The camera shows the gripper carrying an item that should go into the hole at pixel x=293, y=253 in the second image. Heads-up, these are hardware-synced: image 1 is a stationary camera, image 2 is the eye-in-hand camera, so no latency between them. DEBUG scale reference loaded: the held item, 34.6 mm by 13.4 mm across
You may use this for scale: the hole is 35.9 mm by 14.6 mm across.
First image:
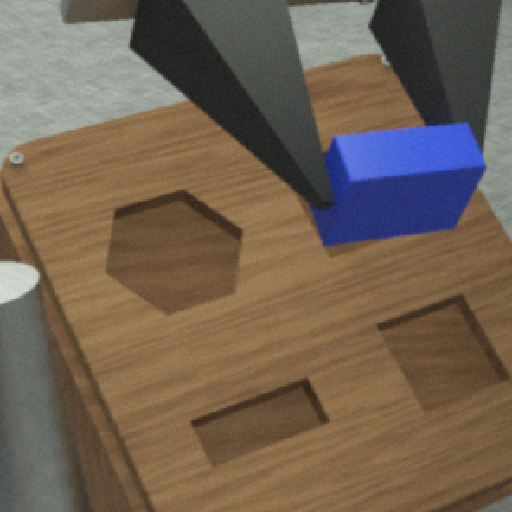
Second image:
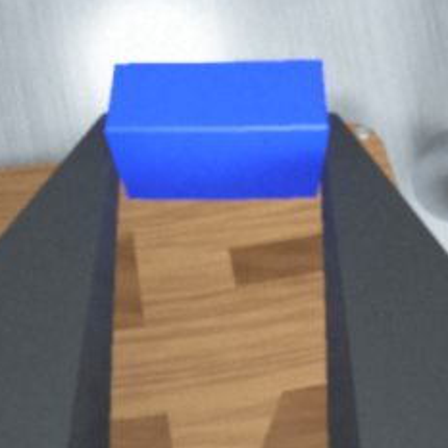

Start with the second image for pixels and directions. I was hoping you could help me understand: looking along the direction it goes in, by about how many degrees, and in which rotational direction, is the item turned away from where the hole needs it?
10° clockwise

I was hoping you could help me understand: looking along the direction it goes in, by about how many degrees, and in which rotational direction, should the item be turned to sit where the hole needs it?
10° counterclockwise

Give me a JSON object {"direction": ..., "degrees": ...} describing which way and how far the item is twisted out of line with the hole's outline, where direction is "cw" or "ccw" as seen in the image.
{"direction": "cw", "degrees": 10}

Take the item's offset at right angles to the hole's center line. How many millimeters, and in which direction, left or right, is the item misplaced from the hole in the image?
18 mm, left

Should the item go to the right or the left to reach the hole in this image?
The right

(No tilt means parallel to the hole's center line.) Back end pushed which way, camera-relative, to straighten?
Away from the camera.

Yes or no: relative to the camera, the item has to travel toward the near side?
No
